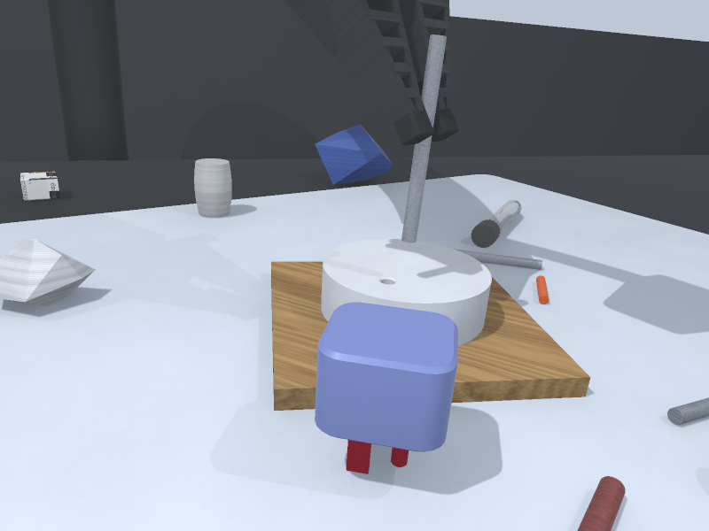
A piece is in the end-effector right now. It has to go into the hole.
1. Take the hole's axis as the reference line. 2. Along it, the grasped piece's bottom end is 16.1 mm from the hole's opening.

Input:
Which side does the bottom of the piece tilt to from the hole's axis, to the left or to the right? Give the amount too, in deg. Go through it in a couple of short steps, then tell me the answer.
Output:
Bottom at [408, 240]
50 mm back along its center line: [428, 103]
If it were straight, that would be at [423, 103]
The difference has a component of 5.6 px to the right
At about 2.91 px/mm, that's 5.6 / 2.91 = 1.9 mm
Its back end leans asin(1.9 / 50) = 2° that way, so its bottom points to the left
Answer: Left, 2°
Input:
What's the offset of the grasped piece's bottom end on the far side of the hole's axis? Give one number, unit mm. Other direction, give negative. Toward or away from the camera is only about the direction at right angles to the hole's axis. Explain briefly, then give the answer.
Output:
Bottom at [408, 240], hole at [387, 280]
Gap along the axis ≈ 16.1 mm
Pushed straight in, it lands at [404, 279]
Its miss has a component of 2.6 px further from the camera
Scale that way ≈ 1.01 px/mm
Offset = 2.6 / 1.01 = 2.6 mm
Answer: 2.6
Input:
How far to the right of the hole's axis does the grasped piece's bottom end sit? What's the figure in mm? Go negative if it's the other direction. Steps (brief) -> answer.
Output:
Bottom at [408, 240], hole at [387, 280]
Gap along the axis ≈ 16.1 mm
Pushed straight in, it lands at [404, 279]
Its miss has a component of 16.5 px to the right
Scale that way ≈ 2.59 px/mm
Offset = 16.5 / 2.59 = 6.4 mm
Answer: 6.4
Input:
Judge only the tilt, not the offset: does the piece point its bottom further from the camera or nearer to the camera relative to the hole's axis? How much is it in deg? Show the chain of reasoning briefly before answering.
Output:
If it were straight, the piece would be seen about 71° from end-on
It's seen about 75° from end-on
Its back end leans 75 - 71 = 4° further from the camera, so its bottom points nearer to the camera
Answer: Nearer, 4°
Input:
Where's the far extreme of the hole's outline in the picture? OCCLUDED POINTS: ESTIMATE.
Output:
[388, 277]
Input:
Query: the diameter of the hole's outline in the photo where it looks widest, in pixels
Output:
15 px
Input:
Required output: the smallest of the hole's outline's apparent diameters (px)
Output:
6 px
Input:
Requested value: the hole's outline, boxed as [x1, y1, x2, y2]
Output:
[380, 277, 395, 283]
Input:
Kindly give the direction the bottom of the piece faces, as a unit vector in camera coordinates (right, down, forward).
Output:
[-0.11, 0.94, 0.32]
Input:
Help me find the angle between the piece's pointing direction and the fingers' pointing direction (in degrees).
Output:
34°
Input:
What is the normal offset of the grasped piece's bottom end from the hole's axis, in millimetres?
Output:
6.9 mm
